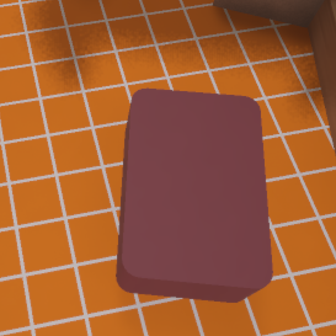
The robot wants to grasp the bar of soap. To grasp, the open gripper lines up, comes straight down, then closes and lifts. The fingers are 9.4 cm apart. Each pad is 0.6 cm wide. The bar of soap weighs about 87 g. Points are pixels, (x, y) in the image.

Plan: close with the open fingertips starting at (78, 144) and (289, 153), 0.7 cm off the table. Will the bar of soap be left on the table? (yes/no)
no
